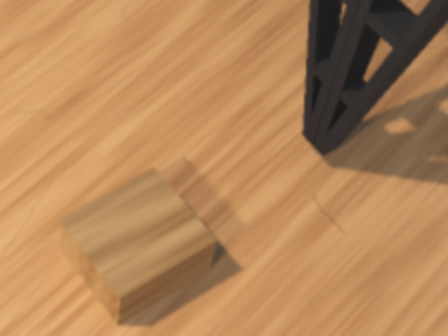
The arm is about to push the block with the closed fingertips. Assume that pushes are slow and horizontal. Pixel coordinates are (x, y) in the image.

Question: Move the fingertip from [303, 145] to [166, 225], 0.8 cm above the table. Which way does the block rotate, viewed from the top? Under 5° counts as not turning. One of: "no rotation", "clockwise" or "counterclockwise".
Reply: no rotation

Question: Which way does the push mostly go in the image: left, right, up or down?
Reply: left
